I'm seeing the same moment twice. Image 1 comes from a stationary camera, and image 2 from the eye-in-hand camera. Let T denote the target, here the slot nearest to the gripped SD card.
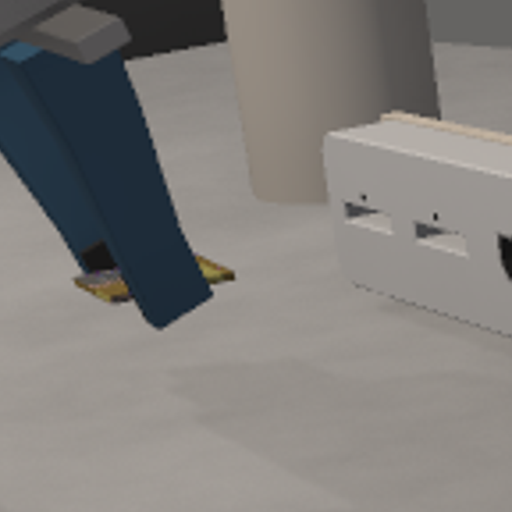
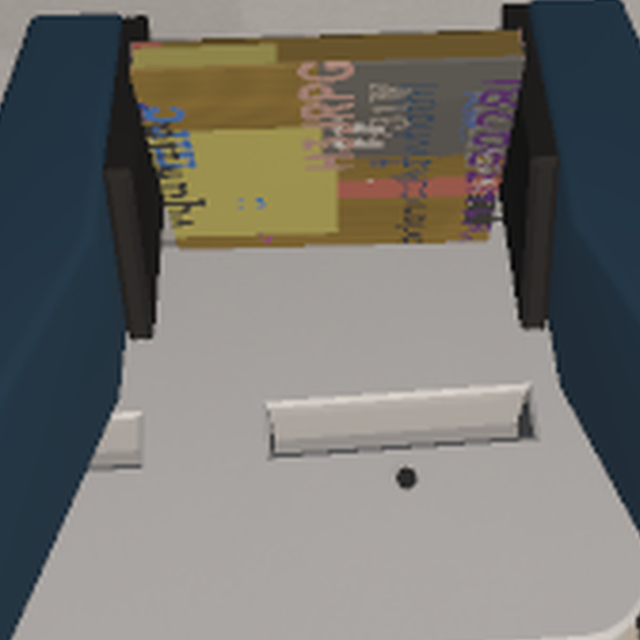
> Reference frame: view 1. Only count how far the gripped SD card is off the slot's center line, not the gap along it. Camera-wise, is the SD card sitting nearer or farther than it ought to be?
nearer

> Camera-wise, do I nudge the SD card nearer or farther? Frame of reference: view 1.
farther

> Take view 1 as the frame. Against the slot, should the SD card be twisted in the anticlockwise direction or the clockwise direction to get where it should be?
anticlockwise

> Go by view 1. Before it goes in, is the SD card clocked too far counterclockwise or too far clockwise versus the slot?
clockwise

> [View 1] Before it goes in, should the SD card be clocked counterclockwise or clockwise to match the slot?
counterclockwise

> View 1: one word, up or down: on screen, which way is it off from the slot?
down

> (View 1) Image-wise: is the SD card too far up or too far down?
Too far down
